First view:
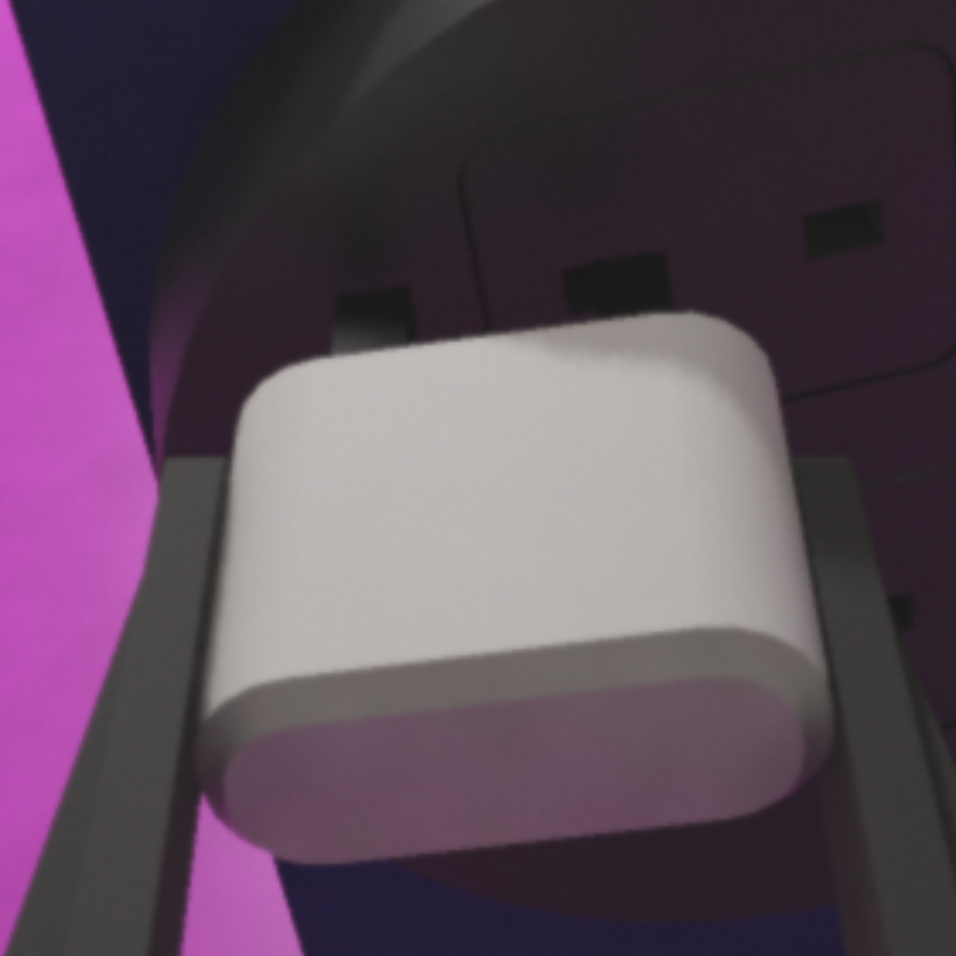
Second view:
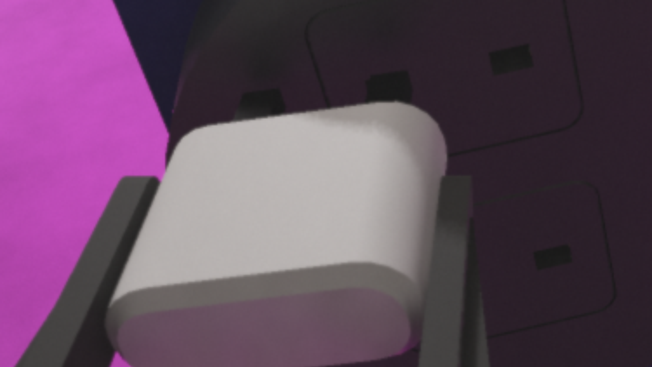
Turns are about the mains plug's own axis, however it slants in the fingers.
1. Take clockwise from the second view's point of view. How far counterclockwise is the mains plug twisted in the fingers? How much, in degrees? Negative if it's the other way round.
+10
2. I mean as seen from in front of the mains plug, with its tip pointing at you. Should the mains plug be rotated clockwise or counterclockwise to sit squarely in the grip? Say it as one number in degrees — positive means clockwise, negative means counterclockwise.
-10
